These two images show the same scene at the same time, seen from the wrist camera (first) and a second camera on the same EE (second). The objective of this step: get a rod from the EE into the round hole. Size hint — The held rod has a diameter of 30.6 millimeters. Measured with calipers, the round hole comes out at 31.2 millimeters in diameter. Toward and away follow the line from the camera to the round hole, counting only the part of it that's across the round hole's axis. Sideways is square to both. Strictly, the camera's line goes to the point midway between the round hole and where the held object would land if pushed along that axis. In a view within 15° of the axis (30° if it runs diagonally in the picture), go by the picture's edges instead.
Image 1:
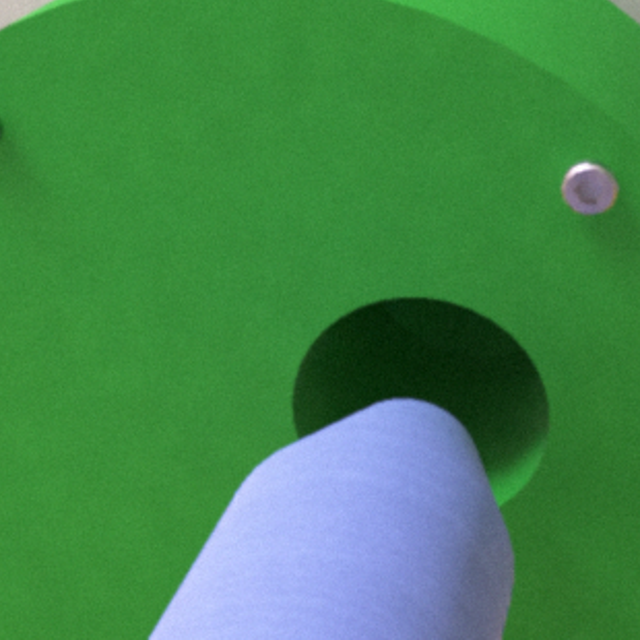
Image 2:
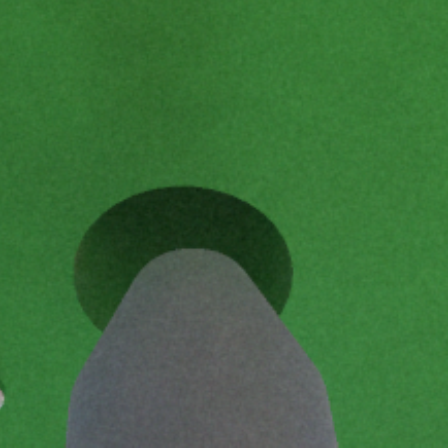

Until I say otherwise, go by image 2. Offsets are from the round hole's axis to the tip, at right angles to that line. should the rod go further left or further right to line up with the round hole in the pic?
further left
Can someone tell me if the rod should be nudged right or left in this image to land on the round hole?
It should be nudged left.
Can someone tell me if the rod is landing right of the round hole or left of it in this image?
It's landing right of it.
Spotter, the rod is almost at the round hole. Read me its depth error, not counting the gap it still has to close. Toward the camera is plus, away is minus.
+2.2 mm
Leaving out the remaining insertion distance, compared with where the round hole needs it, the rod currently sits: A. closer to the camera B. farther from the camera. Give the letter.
A
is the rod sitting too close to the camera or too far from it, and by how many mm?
too close to the camera, 2.2 mm
